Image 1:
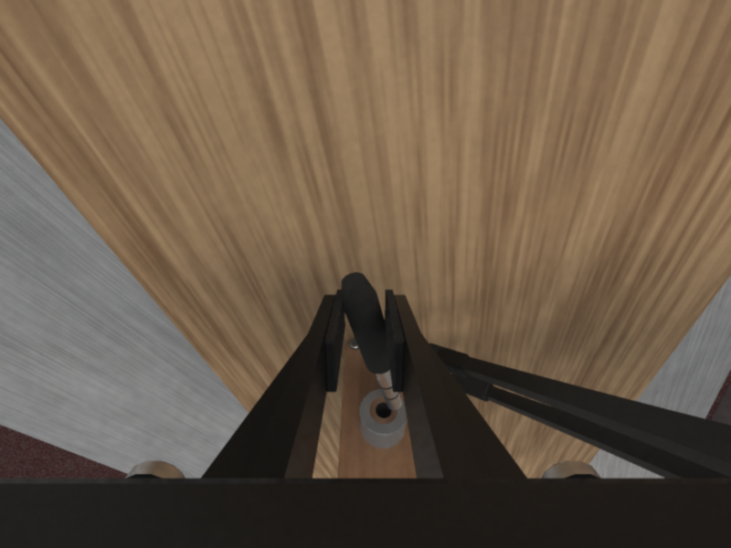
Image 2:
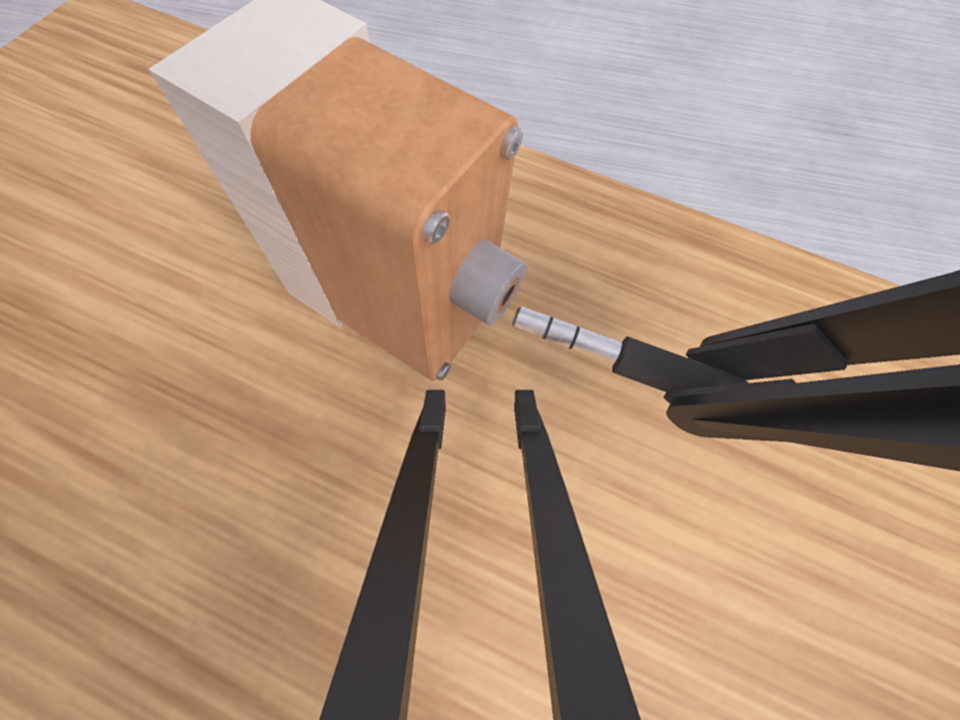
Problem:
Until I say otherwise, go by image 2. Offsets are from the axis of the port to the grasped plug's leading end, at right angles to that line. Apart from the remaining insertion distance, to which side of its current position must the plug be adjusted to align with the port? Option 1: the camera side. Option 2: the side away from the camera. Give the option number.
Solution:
2
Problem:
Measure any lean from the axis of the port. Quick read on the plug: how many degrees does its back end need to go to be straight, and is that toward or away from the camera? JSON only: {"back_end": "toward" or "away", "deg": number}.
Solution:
{"back_end": "toward", "deg": 7.3}
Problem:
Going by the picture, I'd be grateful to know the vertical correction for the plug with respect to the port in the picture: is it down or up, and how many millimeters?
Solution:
Up, 4.0 mm
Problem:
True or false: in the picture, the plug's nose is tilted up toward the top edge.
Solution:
False
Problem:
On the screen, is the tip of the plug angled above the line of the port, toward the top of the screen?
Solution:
No
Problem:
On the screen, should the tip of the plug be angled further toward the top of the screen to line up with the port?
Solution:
Yes
